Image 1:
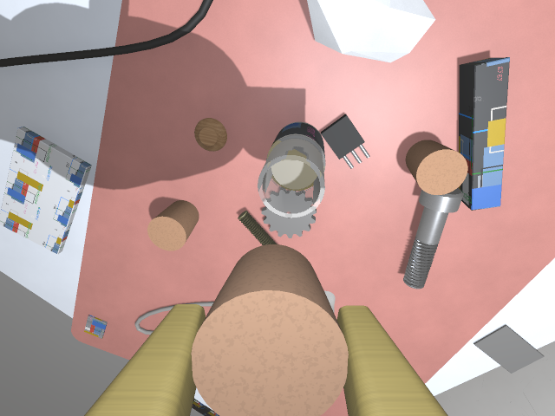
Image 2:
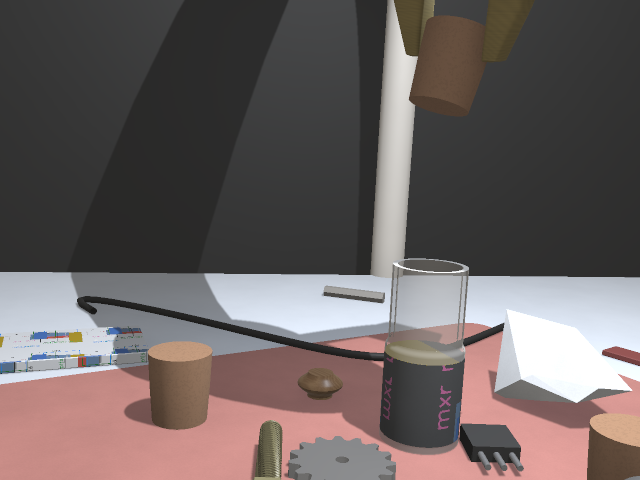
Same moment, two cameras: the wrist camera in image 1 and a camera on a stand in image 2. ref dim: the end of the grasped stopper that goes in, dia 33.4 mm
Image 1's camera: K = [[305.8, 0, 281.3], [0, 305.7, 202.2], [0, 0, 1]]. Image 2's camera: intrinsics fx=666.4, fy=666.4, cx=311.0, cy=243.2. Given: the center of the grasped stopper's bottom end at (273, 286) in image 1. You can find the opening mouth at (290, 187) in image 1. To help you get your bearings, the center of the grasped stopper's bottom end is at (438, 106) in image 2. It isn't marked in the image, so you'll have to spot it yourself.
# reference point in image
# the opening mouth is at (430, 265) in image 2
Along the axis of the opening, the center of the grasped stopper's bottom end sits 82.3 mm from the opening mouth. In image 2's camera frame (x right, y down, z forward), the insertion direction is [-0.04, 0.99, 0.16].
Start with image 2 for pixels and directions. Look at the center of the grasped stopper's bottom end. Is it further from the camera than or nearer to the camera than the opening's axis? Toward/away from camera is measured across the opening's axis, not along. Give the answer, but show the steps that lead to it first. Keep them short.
Image 2: leading end at (438, 106), opening at (430, 265)
Image 1: leading end at (273, 286), opening at (290, 187)
Let g be the gap along the axis, d the offset away from image 2's camera, and s the offset to the right in image 2
s ≈ -1.9 mm
In image 2 it looks 80.3 mm out along the axis: 0.98 g + 0.18 d = 80.3
In image 1 it looks 35.1 mm out along the axis: 0.38 g - 0.75 d - 0.55 s = 35.1
Solving: g = 82.6 mm, d = -3.6 mm
Final answer: Nearer
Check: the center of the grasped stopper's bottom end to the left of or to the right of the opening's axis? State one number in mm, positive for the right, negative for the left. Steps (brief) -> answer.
Leading end at (438, 106), opening at (430, 265)
Gap along the axis ≈ 82.3 mm
Pushed straight in, it lands at (426, 266)
Its miss has a component of 3.7 px to the left
Scale that way ≈ 1.93 px/mm
Offset = 3.7 / 1.93 = 1.9 mm
Final answer: -1.9
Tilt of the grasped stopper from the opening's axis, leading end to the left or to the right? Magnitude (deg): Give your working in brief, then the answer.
Leading end at (438, 106)
30 mm back along its center line: (454, 49)
If it were straight, that would be at (442, 44)
The difference has a component of 12.7 px to the right
At about 2.03 px/mm, that's 12.7 / 2.03 = 6.3 mm
Its back end leans asin(6.3 / 30) = 12° that way, so its leading end points to the left
Final answer: Left, 12°
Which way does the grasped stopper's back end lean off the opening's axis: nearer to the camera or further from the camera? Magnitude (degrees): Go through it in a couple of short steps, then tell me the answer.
If it were straight, the grasped stopper would be seen about 93° from end-on
It's seen about 103° from end-on
Its back end leans 103 - 93 = 10° further from the camera, so its leading end points nearer to the camera
Final answer: Further, 10°
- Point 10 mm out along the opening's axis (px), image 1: (289, 194)
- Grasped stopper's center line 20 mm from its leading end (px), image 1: (272, 316)
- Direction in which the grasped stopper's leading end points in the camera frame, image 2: [-0.28, 0.96, 0.01]
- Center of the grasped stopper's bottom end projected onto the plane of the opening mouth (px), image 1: (290, 194)
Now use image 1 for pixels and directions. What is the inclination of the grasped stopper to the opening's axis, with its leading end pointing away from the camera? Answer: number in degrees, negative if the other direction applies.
16
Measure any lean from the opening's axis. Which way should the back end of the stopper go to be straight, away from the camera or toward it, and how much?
Away from the camera, 16 degrees.
